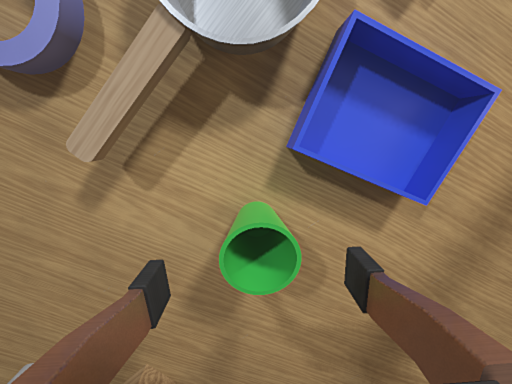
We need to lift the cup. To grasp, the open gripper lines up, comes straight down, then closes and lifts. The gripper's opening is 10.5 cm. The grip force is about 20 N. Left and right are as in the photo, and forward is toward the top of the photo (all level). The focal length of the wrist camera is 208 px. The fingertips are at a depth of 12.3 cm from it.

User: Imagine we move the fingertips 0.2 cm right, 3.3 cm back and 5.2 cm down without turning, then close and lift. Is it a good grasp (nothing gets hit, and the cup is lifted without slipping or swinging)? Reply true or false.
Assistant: true
